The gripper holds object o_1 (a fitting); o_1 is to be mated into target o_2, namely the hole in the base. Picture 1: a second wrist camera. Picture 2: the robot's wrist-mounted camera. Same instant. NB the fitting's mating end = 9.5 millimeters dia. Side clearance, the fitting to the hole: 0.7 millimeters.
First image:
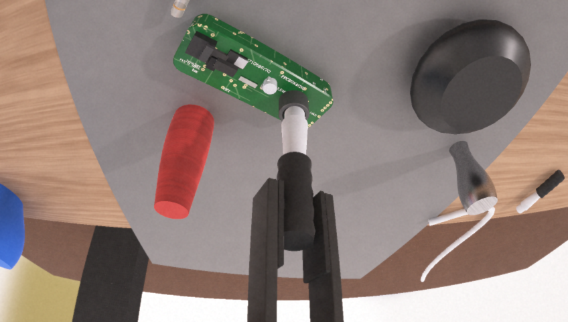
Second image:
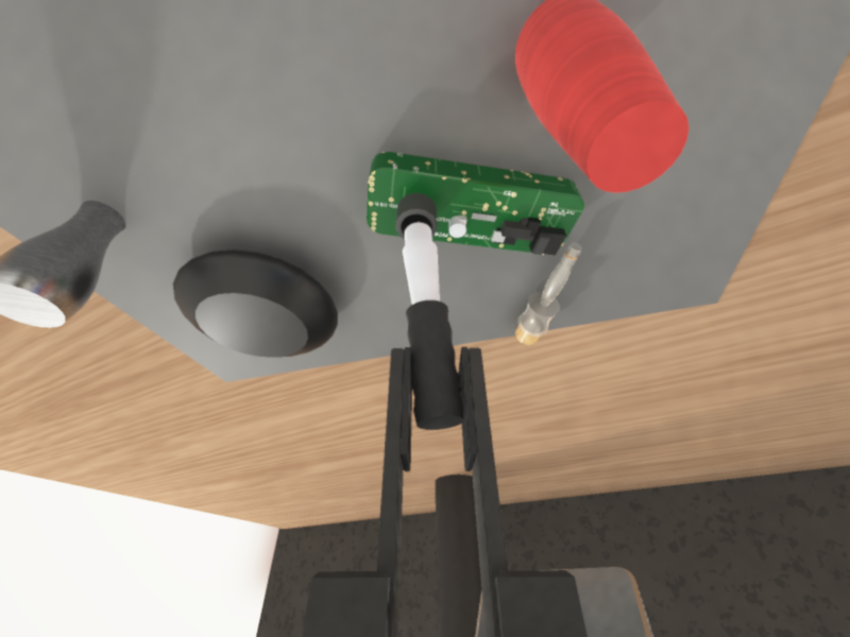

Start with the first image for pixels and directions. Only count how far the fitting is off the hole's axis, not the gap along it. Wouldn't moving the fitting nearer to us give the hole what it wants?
No
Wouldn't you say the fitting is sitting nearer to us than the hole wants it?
Yes
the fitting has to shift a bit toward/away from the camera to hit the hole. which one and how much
away, 1 mm
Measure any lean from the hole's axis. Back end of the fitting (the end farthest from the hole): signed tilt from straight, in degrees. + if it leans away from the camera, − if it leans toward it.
-8°
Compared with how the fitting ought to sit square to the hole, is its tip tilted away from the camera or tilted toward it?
Away from the camera
